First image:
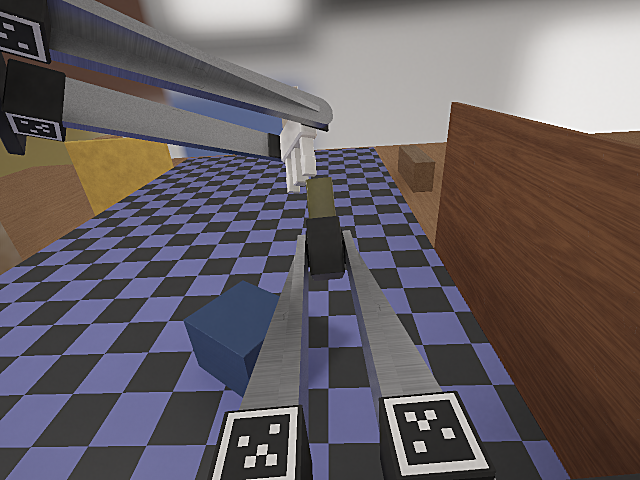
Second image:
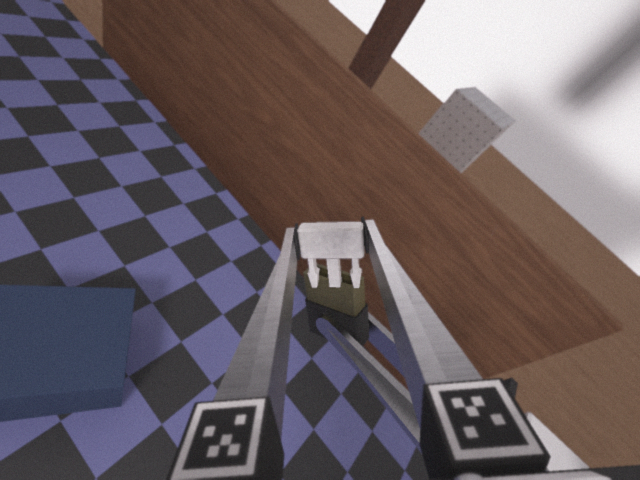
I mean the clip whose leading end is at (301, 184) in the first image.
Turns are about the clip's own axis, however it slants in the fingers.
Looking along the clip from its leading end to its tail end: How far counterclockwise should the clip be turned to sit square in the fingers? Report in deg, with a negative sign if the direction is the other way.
-11
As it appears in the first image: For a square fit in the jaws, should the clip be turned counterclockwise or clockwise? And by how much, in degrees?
11 degrees clockwise
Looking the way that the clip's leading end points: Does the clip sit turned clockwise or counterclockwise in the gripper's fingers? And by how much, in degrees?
11 degrees clockwise
